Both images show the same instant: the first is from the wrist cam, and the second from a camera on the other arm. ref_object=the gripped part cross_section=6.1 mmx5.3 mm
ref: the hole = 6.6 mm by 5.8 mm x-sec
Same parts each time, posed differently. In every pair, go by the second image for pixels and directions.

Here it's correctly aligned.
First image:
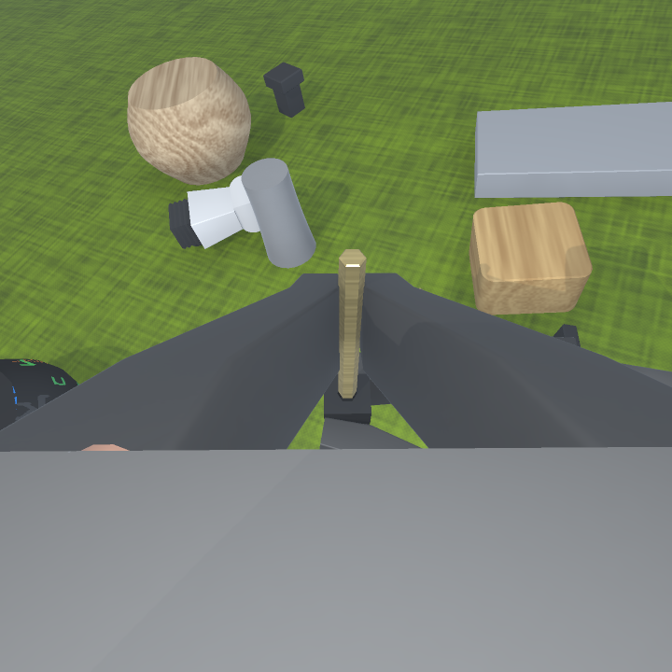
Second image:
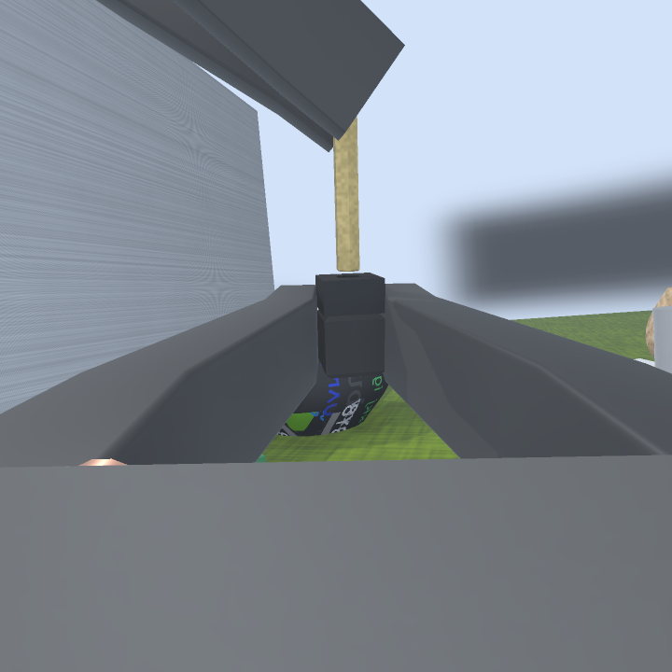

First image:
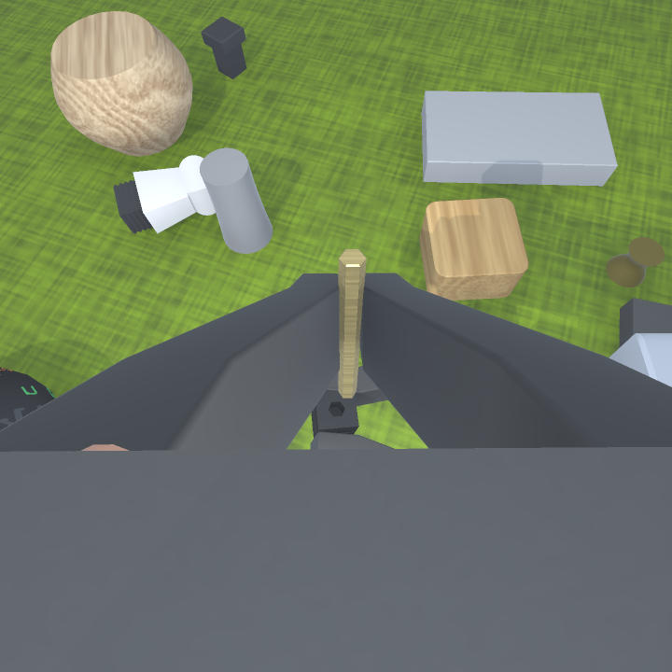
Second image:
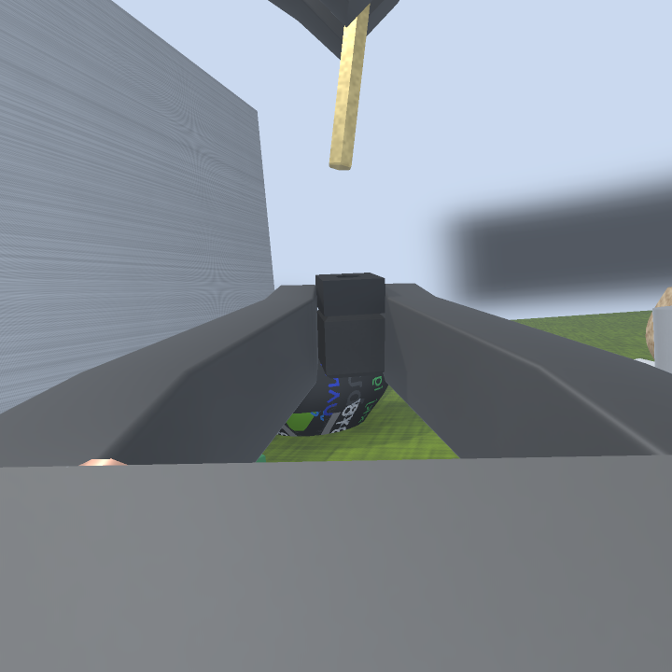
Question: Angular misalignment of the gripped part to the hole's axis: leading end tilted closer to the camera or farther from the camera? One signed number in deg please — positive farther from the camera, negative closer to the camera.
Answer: -7.5

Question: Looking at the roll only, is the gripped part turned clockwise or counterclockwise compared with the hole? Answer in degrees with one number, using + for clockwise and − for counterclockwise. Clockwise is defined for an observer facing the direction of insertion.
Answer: 6.9

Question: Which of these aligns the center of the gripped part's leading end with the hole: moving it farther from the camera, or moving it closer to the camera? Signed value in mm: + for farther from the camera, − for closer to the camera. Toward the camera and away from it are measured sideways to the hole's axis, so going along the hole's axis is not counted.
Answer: 1

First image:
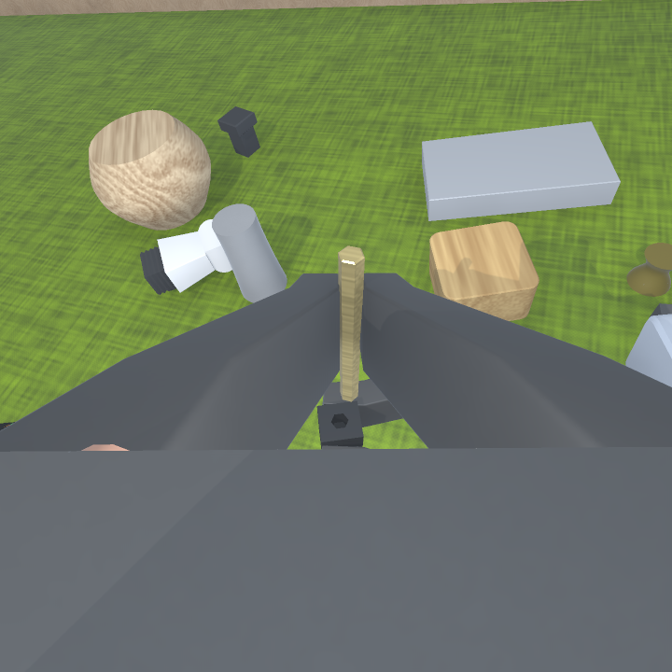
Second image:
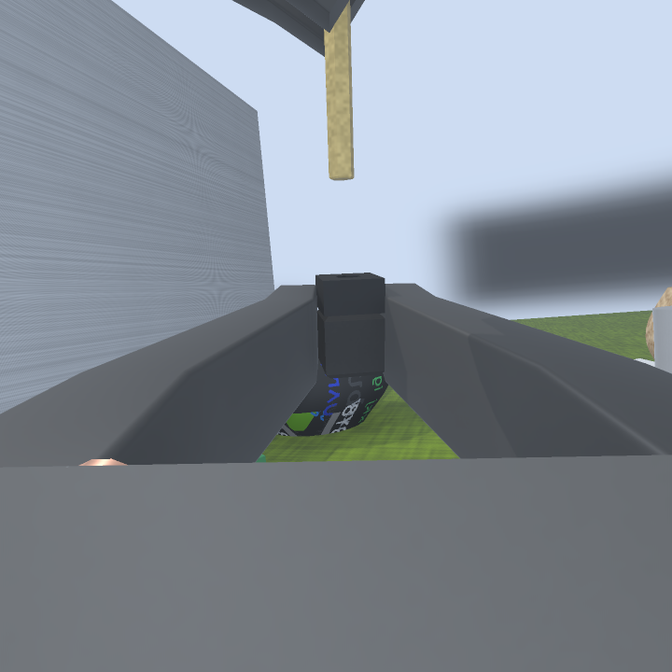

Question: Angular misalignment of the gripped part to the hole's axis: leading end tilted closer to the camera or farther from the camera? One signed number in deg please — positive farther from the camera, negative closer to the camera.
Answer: -0.4

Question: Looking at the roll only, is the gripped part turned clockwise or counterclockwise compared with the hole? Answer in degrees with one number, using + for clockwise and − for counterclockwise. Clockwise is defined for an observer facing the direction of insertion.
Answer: 23.9

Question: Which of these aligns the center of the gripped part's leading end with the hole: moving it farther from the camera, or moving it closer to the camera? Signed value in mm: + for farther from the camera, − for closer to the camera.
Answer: 3
